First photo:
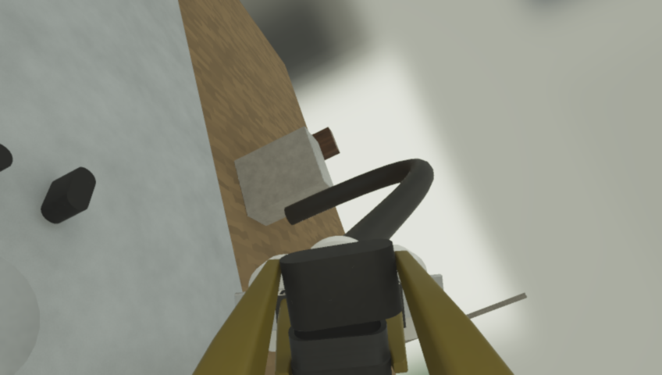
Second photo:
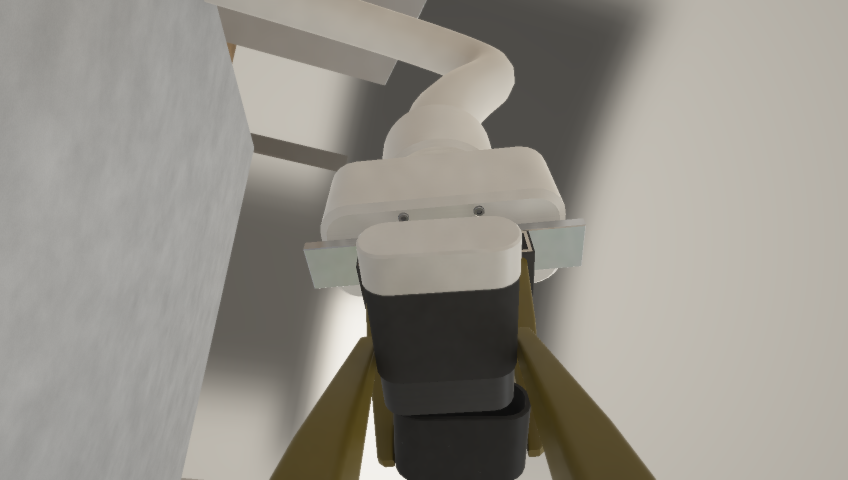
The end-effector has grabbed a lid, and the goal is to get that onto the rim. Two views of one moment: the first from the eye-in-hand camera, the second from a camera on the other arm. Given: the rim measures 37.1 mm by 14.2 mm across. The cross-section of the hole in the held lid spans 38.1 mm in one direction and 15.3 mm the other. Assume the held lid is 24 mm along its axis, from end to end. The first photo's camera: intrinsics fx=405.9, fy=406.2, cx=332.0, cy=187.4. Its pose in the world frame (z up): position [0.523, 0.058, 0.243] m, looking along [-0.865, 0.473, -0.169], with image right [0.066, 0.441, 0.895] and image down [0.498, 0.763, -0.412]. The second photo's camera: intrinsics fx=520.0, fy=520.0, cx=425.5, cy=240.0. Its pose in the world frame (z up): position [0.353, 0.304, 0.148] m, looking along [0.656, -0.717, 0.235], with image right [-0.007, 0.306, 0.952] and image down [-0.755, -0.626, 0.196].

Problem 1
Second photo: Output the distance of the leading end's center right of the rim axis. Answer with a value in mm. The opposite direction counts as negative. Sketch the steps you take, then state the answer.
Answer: Leading end at (461, 398), rim at (448, 392)
Gap along the axis ≈ 6.4 mm
Pushed straight on, it lands at (460, 383)
Its miss has a component of 12.9 px right
Scale that way ≈ 3.45 px/mm
Offset = 12.9 / 3.45 = 3.7 mm
Answer: +3.7

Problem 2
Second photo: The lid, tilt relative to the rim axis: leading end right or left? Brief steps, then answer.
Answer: Leading end at (461, 398)
20 mm back along its center line: (460, 449)
If it were straight, that would be at (463, 440)
The difference has a component of 4.0 px left
At about 3.16 px/mm, that's 4.0 / 3.16 = 1.3 mm
Its back end leans asin(1.3 / 20) = 4° that way, so its leading end points right
Answer: Right

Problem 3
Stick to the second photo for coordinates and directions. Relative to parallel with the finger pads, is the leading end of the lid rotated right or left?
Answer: Right

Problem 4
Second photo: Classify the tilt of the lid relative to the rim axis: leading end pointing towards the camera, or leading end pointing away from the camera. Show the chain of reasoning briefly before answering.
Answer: Leading end at (461, 398)
20 mm back along its center line: (460, 449)
If it were straight, that would be at (463, 440)
The difference has a component of 8.5 px towards the camera
At about 2.74 px/mm, that's 8.5 / 2.74 = 3.1 mm
Its back end leans asin(3.1 / 20) = 9° that way, so its leading end points away from the camera
Answer: Away

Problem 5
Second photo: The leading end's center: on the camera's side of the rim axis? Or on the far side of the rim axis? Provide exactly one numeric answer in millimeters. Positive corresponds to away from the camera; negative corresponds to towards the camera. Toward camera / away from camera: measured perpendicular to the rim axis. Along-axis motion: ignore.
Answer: +3.4

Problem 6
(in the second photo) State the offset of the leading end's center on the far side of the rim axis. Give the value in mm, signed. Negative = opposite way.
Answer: +3.4
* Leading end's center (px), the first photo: (346, 315)
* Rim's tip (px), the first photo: (337, 326)
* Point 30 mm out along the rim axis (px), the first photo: (329, 252)
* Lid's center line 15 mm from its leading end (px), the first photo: (340, 275)
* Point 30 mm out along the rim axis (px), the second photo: (452, 457)
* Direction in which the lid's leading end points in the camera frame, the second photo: [0.00, -0.92, -0.39]
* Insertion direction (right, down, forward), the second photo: [-0.07, -0.84, -0.53]
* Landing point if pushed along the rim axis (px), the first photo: (348, 331)

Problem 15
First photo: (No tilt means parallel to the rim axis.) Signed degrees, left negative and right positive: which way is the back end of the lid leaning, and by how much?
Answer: -4°

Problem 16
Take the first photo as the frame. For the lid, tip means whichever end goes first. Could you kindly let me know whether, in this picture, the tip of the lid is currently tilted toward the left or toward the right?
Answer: The tip is tilted toward the right.

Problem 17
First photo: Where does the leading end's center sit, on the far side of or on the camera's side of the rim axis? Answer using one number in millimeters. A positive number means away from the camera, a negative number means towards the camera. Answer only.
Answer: -3.4

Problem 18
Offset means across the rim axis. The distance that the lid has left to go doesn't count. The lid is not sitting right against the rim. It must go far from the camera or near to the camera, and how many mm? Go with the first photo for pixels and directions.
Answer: Far from the camera, by 3.4 mm.

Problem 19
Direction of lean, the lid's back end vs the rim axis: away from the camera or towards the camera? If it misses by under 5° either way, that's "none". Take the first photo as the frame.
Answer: Away

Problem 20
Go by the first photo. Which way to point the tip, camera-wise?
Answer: Away from the camera.
